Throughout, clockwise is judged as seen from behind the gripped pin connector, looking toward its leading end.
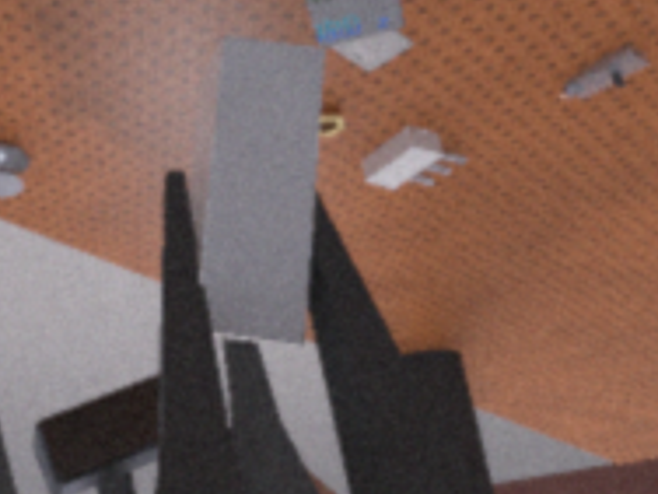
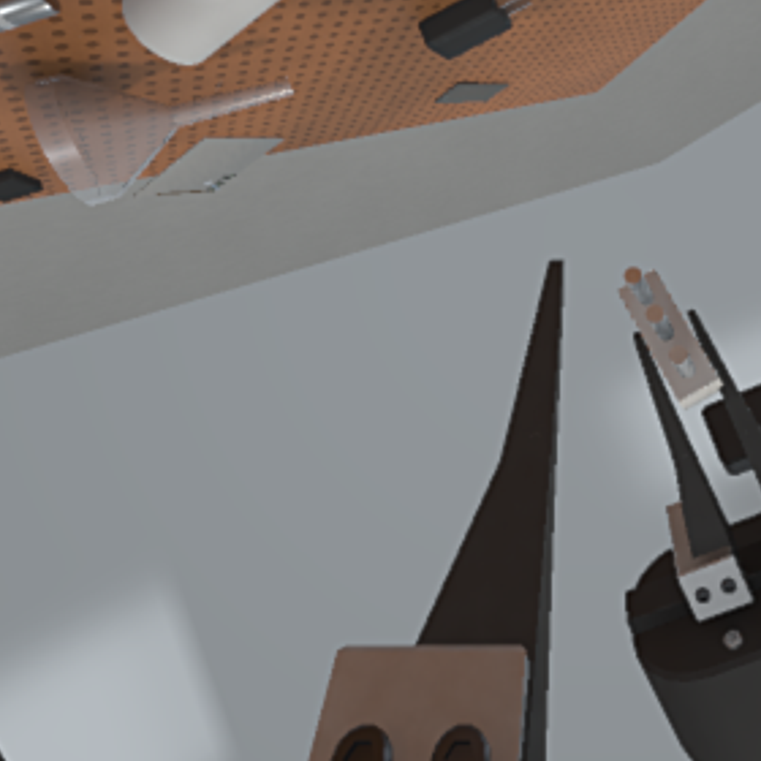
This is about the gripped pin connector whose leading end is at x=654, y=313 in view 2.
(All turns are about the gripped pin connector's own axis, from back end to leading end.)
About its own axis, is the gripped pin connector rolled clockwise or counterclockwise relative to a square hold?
Clockwise
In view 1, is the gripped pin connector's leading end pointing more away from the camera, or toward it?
Away
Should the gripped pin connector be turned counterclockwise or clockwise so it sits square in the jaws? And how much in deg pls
Counterclockwise, 7.6°
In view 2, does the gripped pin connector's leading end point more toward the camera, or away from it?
Toward
